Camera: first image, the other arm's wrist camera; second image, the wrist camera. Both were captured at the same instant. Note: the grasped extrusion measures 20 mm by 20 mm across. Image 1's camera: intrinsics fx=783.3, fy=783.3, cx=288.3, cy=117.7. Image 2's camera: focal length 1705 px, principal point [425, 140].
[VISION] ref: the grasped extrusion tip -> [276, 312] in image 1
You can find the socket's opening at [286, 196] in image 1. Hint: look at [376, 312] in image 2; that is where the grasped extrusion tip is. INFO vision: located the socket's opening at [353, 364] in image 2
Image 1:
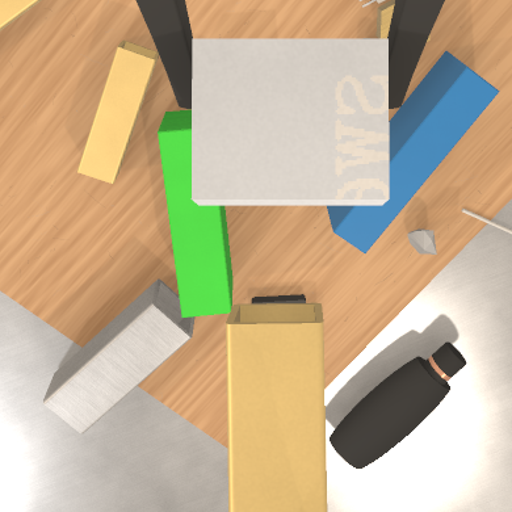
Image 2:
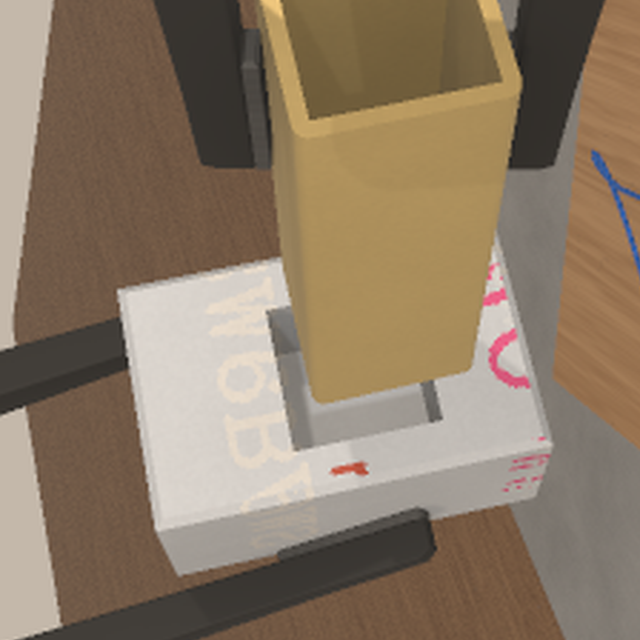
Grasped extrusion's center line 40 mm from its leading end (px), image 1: [279, 501]
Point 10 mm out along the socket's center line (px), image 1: [286, 243]
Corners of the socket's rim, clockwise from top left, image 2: [265, 310], [410, 281], [443, 420], [293, 452]
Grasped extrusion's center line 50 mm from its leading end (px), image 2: [381, 124]
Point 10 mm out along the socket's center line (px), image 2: [352, 340]
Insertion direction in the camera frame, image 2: [-0.03, 0.44, 0.90]
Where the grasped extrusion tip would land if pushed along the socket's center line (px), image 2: [376, 375]
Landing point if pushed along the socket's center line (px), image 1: [276, 195]
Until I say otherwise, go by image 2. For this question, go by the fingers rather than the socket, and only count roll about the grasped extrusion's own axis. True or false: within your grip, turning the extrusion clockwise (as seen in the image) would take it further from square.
False
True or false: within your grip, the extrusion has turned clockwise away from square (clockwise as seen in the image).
False
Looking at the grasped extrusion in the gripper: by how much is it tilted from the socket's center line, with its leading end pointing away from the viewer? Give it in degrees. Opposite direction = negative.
-1
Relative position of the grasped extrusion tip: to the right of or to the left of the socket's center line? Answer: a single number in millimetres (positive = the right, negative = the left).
3
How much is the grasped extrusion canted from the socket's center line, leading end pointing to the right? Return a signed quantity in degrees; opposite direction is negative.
0
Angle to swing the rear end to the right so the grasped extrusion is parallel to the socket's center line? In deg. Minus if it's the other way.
0
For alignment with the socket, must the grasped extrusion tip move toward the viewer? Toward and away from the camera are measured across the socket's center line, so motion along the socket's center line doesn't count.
No
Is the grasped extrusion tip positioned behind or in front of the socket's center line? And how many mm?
In front, 2 mm
